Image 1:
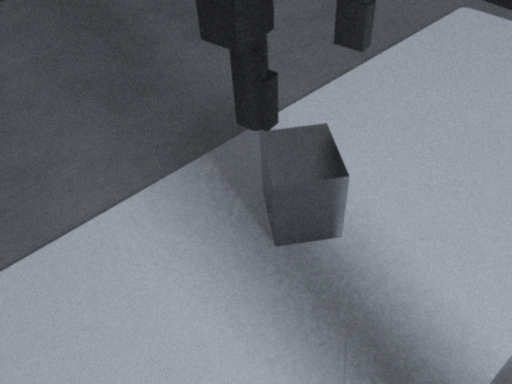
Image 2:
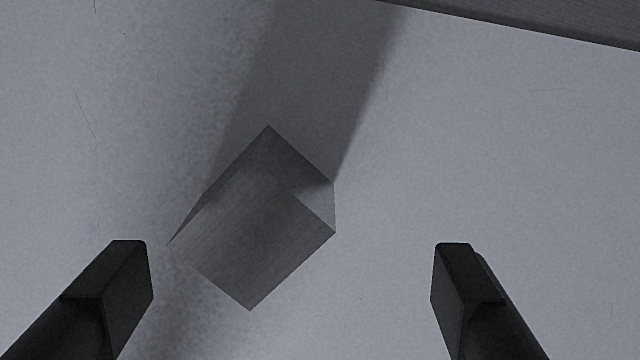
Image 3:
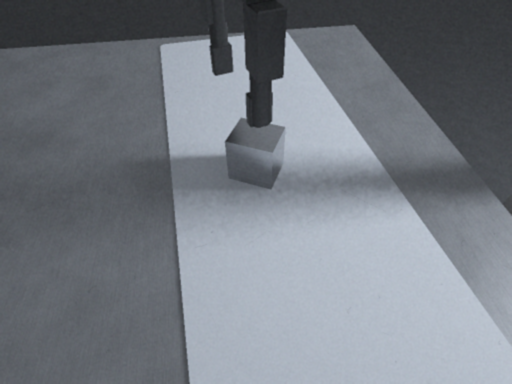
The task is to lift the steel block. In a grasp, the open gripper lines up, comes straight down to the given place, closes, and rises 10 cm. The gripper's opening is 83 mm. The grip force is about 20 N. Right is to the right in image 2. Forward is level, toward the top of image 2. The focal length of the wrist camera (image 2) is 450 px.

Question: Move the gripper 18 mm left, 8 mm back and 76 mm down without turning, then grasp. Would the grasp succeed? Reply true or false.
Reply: true

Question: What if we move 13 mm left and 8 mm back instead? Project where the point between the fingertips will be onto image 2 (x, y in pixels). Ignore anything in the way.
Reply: [249, 293]

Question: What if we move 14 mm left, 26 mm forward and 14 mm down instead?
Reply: [247, 173]

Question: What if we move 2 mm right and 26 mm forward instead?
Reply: [295, 189]
